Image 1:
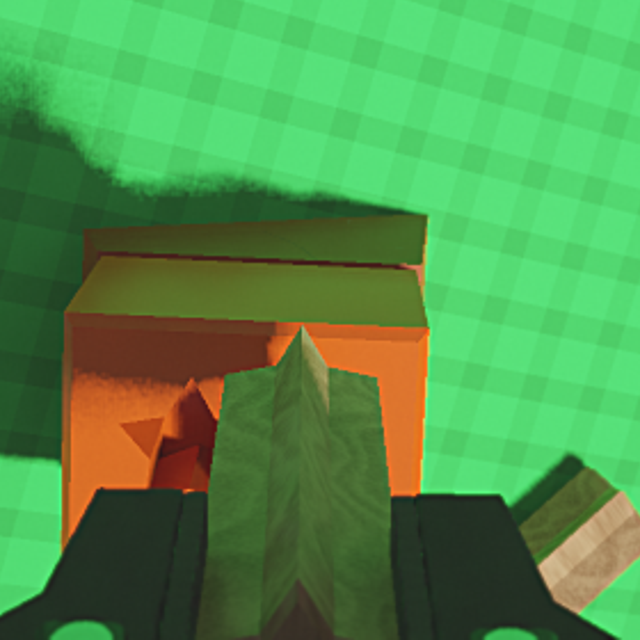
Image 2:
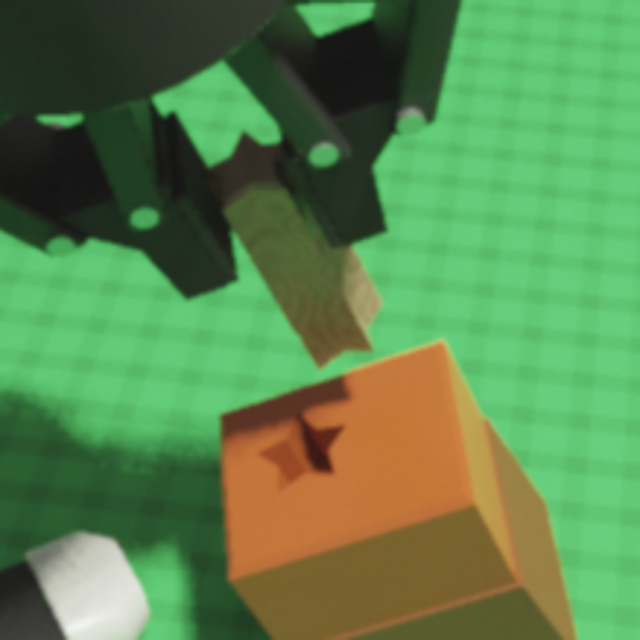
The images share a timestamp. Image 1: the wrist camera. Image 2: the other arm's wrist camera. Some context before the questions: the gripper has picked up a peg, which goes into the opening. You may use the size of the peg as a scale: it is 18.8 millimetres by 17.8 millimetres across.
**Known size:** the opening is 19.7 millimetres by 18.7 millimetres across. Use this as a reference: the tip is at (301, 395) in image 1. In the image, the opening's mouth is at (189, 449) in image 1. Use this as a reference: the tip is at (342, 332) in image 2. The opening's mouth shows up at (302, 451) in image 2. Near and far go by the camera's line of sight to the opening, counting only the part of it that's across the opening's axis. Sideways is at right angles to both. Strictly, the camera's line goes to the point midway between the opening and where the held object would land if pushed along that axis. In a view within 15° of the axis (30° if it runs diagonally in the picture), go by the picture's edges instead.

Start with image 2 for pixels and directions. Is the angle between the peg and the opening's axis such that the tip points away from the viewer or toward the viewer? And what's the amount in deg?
Away, 5.5°
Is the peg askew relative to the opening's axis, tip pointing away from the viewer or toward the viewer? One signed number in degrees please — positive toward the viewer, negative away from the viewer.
-5.5
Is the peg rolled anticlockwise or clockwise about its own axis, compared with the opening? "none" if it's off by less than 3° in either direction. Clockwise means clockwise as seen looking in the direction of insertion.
none
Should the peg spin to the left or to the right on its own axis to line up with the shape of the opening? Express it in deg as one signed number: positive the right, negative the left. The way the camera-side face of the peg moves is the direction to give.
-1.3
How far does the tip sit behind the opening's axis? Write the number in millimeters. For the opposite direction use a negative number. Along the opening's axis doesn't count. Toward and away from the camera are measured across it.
8.9
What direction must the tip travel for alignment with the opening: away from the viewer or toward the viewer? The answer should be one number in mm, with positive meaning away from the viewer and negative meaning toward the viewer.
-8.9
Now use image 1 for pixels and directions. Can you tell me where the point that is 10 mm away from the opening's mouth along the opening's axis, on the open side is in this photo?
(181, 482)
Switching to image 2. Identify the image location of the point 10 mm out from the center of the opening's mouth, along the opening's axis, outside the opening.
(283, 421)
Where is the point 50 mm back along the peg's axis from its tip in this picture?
(251, 172)
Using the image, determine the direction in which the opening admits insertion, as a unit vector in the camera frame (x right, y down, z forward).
[0.34, 0.64, 0.69]
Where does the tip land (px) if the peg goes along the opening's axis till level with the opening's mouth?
(366, 375)
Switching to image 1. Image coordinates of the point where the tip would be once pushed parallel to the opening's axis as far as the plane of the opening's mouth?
(304, 356)
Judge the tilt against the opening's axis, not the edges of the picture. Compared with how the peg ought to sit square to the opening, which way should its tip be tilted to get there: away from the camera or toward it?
Away from the camera
